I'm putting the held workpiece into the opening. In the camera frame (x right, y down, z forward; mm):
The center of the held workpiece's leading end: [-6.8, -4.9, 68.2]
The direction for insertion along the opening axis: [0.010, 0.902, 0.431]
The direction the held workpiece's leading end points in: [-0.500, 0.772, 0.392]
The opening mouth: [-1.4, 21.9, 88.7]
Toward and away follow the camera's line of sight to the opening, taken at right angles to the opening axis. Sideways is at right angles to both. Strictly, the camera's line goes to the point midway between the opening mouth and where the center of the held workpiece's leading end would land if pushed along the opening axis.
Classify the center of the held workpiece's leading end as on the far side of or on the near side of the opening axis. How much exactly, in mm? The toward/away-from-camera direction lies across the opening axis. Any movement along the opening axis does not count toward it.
6.5 mm to the near side
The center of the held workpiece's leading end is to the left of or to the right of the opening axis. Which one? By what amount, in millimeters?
5.5 mm left
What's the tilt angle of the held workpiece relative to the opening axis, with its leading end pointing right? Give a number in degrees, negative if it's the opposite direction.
-30
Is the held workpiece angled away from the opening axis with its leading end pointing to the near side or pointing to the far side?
far side
